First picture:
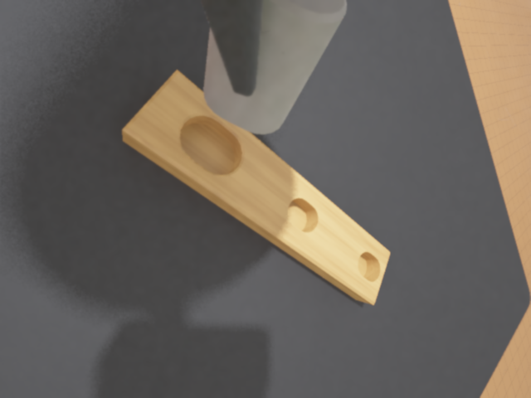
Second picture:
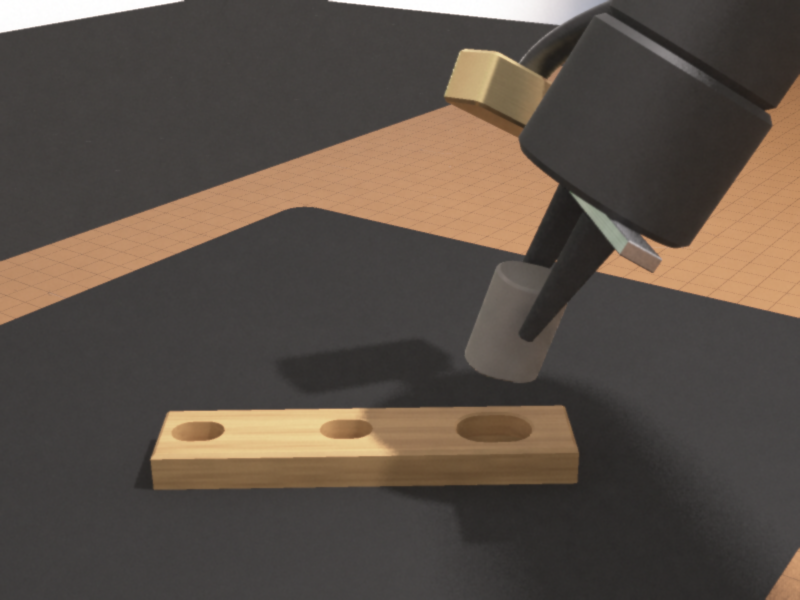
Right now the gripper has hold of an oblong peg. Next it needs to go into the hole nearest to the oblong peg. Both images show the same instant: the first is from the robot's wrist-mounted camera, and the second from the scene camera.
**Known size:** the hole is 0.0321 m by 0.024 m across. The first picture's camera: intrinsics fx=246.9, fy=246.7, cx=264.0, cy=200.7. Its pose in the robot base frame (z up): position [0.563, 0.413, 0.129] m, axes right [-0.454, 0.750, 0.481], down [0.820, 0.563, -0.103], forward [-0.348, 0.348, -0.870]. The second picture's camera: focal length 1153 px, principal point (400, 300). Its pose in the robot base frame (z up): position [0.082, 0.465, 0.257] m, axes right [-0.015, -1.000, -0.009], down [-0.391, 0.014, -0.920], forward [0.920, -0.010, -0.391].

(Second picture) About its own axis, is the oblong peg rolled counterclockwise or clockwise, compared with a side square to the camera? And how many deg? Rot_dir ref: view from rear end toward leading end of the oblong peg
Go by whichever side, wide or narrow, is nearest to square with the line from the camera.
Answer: counterclockwise, 21°

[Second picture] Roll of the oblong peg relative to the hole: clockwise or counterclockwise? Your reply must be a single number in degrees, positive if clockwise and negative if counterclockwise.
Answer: -5

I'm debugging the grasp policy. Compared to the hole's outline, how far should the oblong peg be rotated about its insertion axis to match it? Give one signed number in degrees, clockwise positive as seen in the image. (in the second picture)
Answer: 5°

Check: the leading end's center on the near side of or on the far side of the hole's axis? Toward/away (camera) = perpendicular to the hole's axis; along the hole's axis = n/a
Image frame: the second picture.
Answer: near side

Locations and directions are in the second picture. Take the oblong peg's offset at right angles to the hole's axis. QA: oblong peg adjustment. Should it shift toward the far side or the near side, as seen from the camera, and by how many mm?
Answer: Far side, 6 mm

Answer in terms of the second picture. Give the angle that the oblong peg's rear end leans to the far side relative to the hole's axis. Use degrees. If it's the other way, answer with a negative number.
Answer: -5

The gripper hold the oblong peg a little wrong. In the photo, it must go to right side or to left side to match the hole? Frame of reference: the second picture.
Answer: Left side

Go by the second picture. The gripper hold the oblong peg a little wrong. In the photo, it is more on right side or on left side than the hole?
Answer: Right side

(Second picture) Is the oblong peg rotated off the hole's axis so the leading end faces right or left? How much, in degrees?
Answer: left, 17°

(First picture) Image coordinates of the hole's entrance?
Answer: (213, 144)

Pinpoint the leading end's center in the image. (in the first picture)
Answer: (245, 104)

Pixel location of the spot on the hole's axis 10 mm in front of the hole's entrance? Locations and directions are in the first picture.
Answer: (220, 138)

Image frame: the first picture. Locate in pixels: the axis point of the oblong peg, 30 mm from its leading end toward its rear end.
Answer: (270, 27)

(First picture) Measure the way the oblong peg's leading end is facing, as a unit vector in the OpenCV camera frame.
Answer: [-0.30, 0.35, 0.89]

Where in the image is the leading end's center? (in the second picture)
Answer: (500, 365)

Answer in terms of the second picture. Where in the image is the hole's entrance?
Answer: (494, 426)

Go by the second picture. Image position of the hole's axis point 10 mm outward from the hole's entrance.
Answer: (494, 405)

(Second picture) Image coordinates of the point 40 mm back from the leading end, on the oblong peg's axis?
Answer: (533, 283)

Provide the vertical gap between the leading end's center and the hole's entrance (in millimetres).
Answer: 32 mm

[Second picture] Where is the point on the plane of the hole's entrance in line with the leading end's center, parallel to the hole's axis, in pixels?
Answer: (498, 434)

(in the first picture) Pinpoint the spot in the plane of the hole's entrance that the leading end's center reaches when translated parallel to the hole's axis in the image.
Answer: (218, 133)
